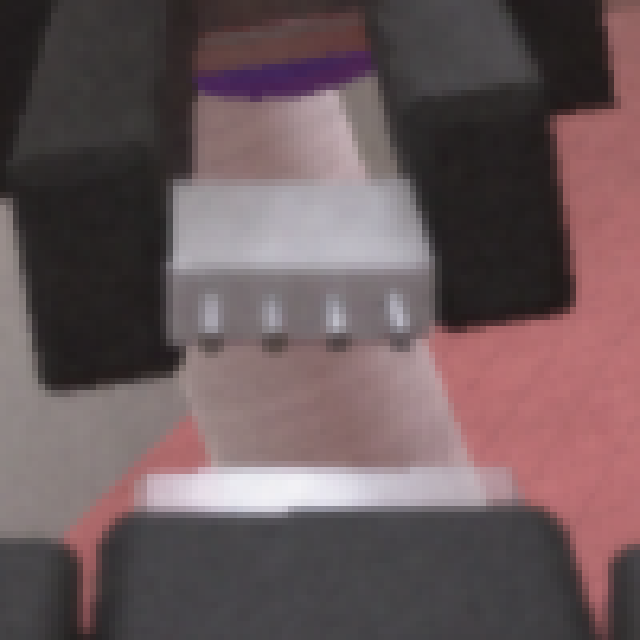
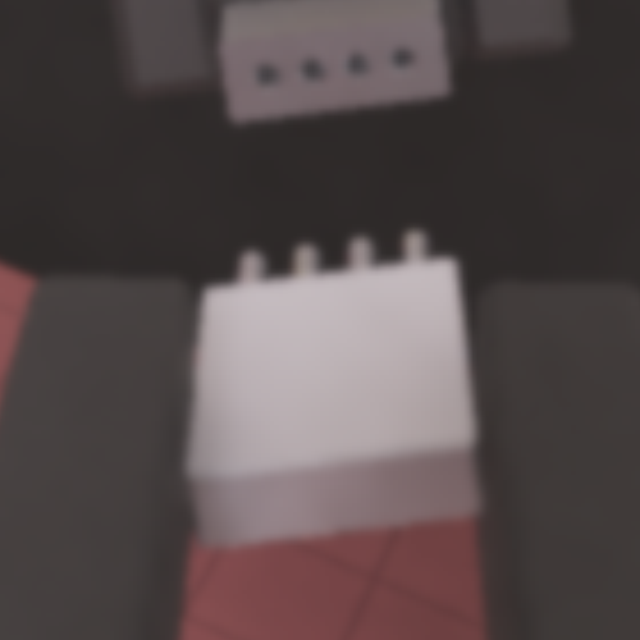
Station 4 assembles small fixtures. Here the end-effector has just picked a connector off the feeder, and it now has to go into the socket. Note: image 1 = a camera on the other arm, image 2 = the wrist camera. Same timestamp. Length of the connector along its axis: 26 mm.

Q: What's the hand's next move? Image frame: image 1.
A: It's lined up and straight, so guide it straight in.

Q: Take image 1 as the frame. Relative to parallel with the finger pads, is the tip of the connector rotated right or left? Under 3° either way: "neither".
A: neither

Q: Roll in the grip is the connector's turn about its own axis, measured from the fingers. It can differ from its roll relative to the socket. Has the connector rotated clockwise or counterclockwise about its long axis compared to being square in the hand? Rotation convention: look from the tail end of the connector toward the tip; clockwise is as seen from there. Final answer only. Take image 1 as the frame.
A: counterclockwise
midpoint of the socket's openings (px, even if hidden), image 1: (327, 540)
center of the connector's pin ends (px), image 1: (306, 341)
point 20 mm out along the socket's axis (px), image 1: (313, 394)
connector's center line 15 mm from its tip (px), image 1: (297, 263)
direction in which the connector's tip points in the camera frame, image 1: [0.06, 0.09, -0.99]
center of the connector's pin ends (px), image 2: (334, 252)
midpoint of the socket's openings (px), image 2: (334, 68)
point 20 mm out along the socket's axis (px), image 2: (333, 188)
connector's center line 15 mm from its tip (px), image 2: (335, 382)
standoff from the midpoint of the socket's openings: 29 mm
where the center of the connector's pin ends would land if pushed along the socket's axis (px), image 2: (336, 68)
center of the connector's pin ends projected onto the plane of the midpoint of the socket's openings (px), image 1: (324, 541)

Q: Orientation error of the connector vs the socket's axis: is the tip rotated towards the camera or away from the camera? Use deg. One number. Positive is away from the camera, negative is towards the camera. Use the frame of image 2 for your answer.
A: 0
